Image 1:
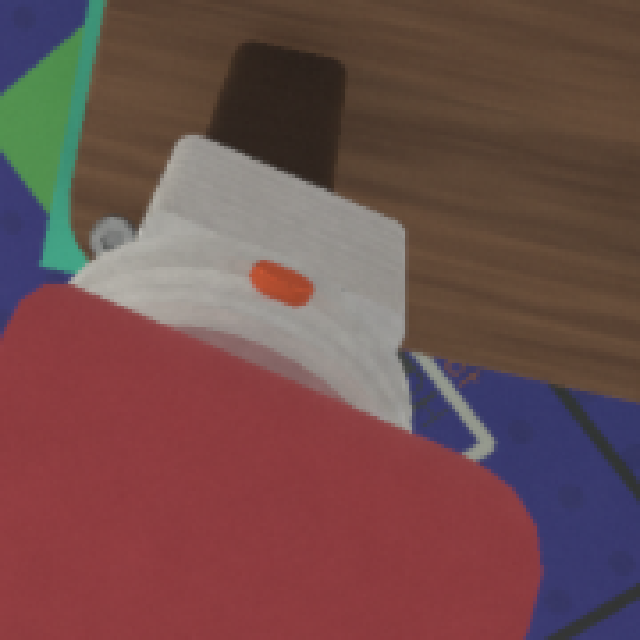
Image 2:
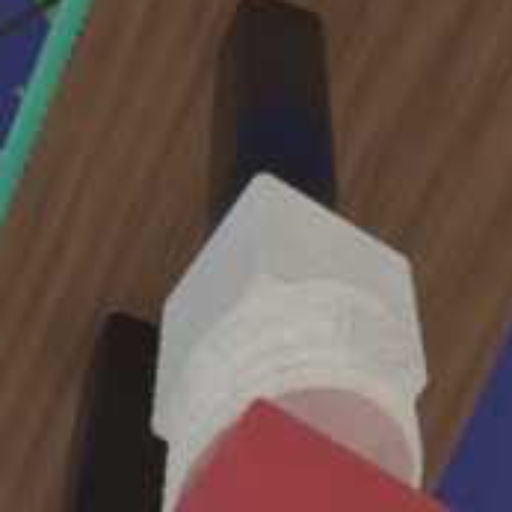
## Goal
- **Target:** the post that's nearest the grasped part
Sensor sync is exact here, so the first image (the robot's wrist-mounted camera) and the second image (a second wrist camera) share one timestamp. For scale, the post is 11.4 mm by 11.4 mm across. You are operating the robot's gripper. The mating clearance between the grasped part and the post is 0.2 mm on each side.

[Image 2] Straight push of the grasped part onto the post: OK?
No. Twist the grasped part 12° counterclockwise, as seen from its rear end. Shift the grasped part 1.3 mm left and 1.2 mm to the near side. Then push it straight on.
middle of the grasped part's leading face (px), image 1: x=249, y=283
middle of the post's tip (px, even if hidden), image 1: x=247, y=252
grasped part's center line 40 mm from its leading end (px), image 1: x=189, y=555
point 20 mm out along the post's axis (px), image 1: x=224, y=354
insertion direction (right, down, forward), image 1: [0.13, -0.23, 0.96]
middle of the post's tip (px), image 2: x=271, y=216
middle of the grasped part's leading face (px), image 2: x=286, y=286
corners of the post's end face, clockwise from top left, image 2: x=240, y=148, x=344, y=187, x=302, y=283, x=198, y=245
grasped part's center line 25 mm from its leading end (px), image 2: x=290, y=462
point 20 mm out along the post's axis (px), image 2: x=272, y=333
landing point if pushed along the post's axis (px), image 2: x=284, y=227
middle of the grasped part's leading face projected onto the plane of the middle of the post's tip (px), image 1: x=260, y=234
